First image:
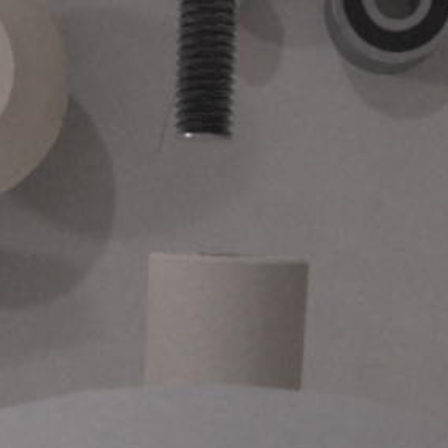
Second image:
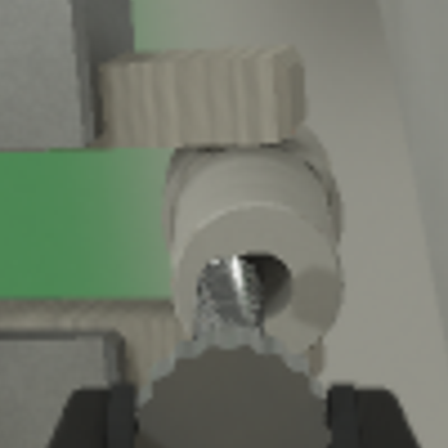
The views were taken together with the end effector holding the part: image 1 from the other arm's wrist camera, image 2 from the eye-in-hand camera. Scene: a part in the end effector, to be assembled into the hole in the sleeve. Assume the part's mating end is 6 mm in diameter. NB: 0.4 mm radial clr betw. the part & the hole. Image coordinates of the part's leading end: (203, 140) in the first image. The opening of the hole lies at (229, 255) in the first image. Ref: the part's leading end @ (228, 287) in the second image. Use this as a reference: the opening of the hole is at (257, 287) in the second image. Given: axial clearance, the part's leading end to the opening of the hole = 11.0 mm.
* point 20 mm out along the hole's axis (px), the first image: (238, 48)
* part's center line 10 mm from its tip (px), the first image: (207, 31)
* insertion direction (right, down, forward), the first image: [-0.04, 0.98, 0.21]
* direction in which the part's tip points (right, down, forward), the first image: [-0.04, 0.98, 0.21]
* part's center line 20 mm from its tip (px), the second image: (230, 352)
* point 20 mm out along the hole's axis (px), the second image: (262, 347)
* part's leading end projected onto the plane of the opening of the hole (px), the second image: (227, 257)
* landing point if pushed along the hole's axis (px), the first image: (198, 254)
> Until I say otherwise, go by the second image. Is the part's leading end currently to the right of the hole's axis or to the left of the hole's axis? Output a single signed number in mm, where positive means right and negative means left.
-3
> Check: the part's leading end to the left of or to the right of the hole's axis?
left
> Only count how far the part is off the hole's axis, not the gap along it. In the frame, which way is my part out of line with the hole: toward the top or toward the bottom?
top
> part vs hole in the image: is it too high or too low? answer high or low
high
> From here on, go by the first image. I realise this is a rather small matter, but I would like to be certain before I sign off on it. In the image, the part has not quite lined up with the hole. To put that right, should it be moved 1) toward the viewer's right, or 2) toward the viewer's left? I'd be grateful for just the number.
1
